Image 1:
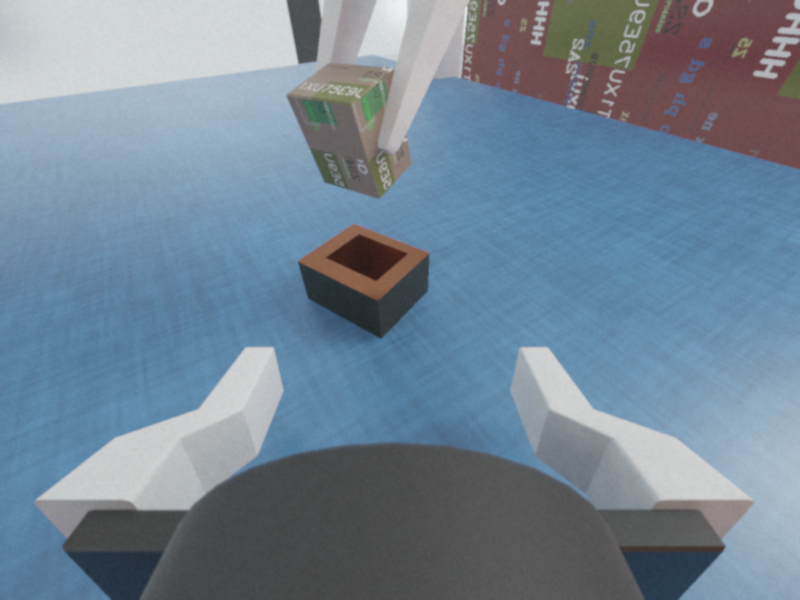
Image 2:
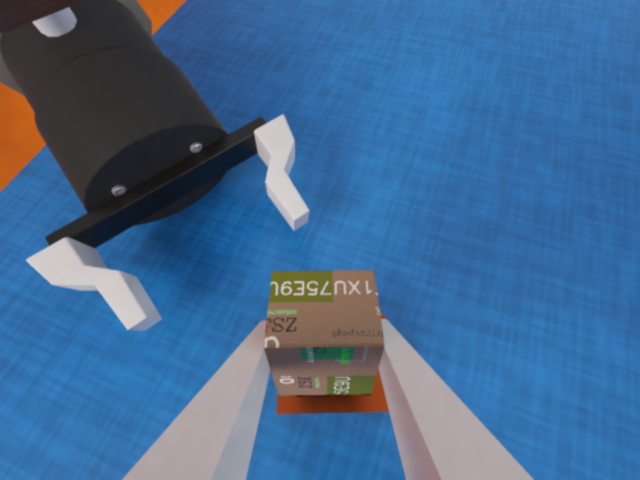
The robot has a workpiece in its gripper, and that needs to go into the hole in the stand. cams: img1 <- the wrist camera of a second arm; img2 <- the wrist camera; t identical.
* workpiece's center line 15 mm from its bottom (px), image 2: (324, 334)
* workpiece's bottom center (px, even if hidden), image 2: (324, 359)
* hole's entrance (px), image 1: (366, 255)
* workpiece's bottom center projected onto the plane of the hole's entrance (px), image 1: (375, 254)
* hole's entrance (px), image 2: (332, 364)
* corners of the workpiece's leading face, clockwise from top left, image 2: (284, 330), (363, 329), (369, 392), (280, 394)
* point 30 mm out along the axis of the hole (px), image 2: (331, 351)
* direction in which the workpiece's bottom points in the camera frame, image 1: [0.20, 0.57, 0.80]
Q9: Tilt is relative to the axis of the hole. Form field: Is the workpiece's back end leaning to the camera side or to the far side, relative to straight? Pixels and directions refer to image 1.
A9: The back end leans 10° to the camera side.
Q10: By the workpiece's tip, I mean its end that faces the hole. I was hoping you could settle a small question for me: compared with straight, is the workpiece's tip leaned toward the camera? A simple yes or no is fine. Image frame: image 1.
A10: No
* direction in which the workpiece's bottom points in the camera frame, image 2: [0.00, 0.68, 0.73]
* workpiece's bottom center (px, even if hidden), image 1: (367, 174)
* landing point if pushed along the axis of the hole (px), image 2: (327, 372)
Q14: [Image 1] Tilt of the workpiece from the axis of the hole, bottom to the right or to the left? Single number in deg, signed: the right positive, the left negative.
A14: 11
